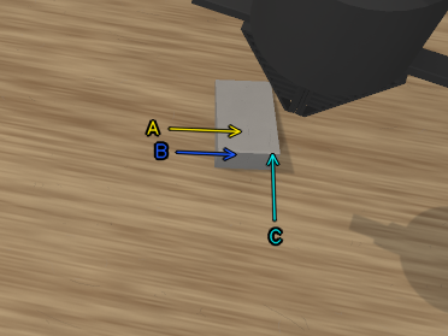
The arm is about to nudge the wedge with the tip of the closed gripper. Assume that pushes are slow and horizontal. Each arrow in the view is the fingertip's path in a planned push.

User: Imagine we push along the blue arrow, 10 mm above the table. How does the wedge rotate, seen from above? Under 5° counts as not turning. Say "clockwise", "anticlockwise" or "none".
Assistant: anticlockwise
